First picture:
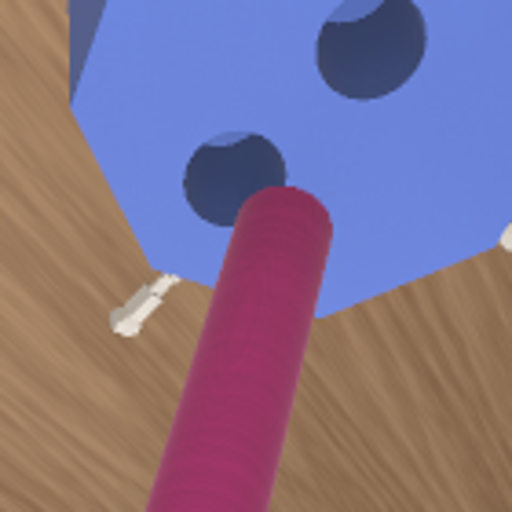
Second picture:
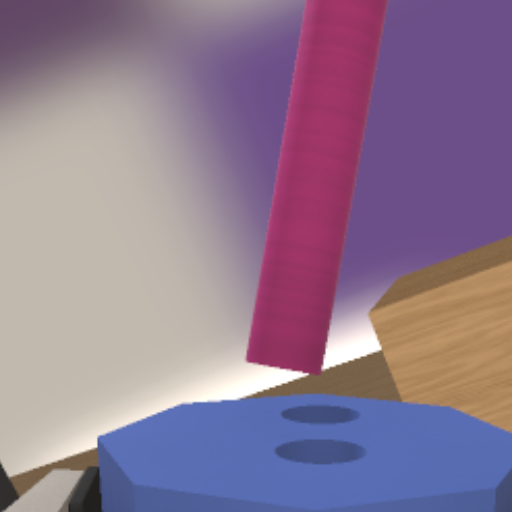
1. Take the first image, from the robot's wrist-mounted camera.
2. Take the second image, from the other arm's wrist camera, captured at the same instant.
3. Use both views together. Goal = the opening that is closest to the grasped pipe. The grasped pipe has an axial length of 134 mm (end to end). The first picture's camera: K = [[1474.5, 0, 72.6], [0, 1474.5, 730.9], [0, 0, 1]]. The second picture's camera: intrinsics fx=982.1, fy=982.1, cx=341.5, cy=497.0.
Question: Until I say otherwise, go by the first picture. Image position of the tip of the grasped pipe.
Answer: (283, 231)
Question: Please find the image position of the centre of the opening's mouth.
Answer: (234, 180)
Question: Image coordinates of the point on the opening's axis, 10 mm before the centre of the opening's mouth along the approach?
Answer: (240, 217)
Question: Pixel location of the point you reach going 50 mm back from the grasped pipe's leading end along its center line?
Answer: (221, 458)
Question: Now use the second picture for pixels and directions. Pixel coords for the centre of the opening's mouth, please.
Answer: (320, 414)
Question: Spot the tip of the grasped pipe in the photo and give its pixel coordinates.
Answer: (283, 368)
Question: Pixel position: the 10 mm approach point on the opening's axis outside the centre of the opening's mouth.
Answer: (321, 359)
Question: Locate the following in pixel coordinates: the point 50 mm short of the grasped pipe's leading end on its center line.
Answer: (333, 76)
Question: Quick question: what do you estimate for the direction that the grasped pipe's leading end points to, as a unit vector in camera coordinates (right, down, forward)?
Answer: [-0.18, 0.98, 0.13]
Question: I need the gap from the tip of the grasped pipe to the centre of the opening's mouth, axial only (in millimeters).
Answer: 8.6 mm
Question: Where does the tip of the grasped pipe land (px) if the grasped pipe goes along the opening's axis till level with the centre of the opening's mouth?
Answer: (283, 416)
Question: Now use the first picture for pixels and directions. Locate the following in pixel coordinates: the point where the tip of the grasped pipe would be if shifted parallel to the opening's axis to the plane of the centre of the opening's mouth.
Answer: (277, 199)
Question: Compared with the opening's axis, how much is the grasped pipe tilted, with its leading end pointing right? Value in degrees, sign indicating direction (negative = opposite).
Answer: 14
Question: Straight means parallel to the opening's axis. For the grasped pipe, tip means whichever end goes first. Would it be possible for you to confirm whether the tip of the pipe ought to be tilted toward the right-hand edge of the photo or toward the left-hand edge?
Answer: It ought to be tilted toward the left-hand edge.
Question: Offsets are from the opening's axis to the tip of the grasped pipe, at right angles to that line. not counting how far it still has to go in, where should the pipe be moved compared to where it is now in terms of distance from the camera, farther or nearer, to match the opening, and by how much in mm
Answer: nearer, 4.4 mm
